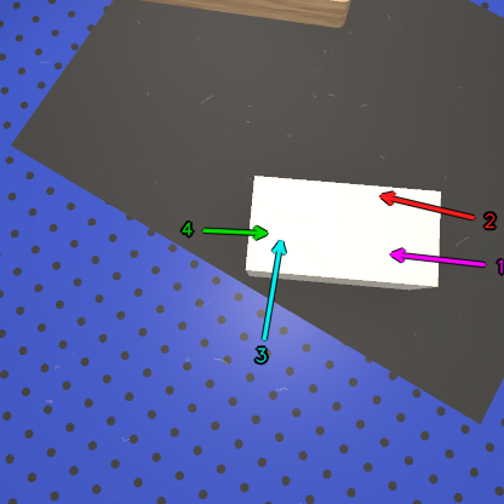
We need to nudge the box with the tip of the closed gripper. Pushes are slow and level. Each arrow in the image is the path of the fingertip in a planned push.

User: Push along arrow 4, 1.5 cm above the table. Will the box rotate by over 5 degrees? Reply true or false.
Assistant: false

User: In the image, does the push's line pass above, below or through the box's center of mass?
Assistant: Through it

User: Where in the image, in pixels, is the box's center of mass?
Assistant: (337, 237)

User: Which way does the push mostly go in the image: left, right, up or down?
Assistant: right

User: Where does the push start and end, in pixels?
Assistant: From (204, 230) to (265, 233)
